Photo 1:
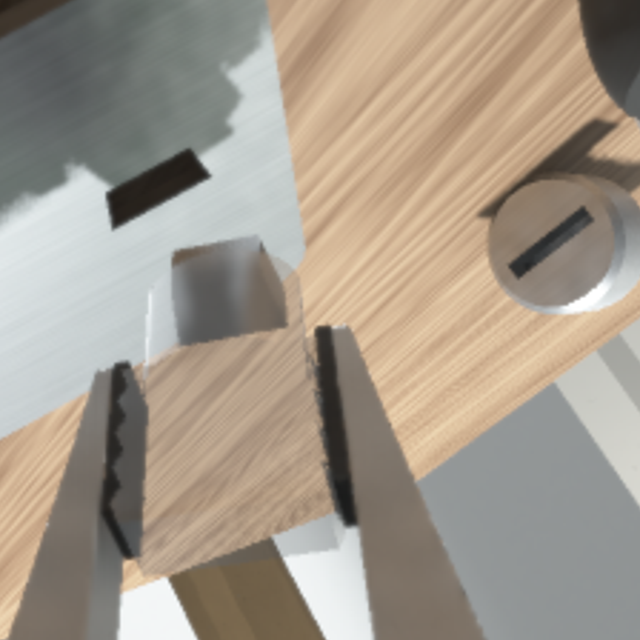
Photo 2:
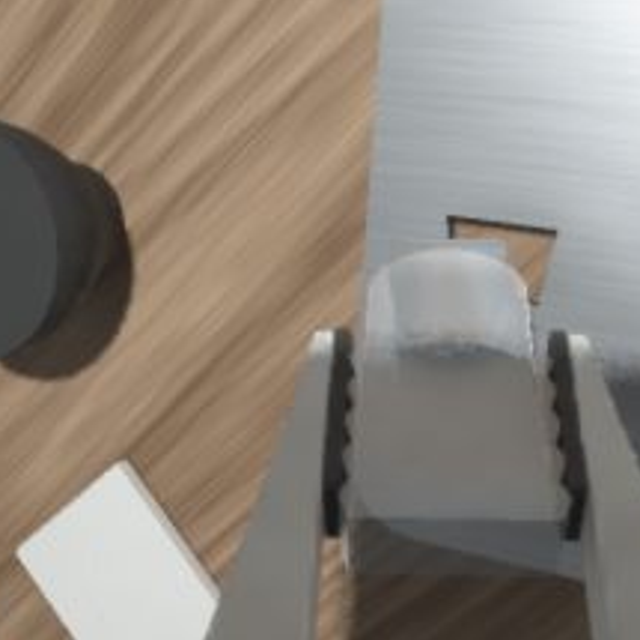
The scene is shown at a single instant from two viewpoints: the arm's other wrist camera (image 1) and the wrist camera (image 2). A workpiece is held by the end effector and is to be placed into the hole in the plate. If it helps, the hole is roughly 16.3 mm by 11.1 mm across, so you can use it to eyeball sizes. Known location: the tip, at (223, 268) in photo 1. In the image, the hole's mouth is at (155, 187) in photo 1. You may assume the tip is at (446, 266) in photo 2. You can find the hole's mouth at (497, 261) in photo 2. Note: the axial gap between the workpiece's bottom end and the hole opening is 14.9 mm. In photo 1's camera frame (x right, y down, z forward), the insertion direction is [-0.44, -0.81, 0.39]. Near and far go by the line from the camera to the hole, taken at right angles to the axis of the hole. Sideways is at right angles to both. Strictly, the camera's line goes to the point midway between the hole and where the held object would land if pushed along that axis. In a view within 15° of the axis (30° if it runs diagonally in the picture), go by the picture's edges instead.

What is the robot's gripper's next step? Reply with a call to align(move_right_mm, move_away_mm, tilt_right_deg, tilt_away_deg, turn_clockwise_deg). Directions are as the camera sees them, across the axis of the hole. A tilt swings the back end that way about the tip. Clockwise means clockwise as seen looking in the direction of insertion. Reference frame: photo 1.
align(-2.6, -1.3, 18, 32, -1)
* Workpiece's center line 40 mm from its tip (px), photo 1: (229, 510)
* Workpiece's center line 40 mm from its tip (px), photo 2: (452, 521)
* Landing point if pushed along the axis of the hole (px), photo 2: (480, 250)
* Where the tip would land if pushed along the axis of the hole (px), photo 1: (173, 181)
